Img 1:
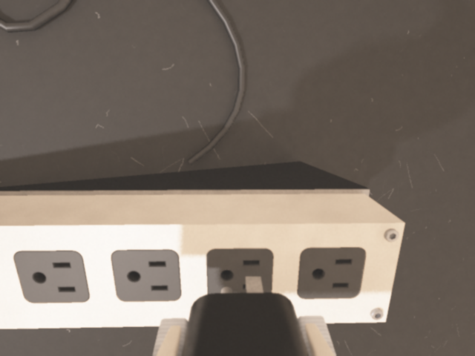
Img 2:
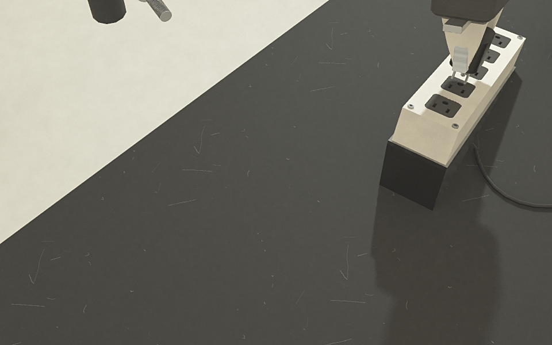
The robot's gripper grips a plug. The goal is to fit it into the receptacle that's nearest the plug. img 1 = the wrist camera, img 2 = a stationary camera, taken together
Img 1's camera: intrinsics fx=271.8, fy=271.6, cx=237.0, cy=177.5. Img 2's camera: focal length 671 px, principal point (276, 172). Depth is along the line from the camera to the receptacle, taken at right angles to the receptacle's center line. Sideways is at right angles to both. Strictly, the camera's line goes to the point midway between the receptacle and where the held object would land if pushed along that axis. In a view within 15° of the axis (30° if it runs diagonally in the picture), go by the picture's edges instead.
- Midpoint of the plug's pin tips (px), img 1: (240, 290)
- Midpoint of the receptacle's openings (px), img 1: (239, 275)
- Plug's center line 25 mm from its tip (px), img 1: (243, 341)
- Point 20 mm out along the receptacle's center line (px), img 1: (241, 307)
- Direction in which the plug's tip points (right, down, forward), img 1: [-0.03, -0.29, 0.96]
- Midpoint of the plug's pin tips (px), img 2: (460, 78)
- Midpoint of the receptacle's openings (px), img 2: (458, 86)
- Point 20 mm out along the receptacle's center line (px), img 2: (465, 68)
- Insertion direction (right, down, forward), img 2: [-0.15, 0.75, 0.64]
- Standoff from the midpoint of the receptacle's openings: 0.0092 m
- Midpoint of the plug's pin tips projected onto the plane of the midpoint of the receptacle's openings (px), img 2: (457, 86)
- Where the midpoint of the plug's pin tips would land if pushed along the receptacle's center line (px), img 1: (239, 276)
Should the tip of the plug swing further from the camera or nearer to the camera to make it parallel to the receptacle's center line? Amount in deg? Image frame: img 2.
0.0°
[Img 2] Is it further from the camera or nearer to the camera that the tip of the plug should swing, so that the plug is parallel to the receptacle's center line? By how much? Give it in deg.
0.0°
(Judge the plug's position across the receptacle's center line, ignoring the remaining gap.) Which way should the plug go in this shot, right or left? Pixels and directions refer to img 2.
It should go right.
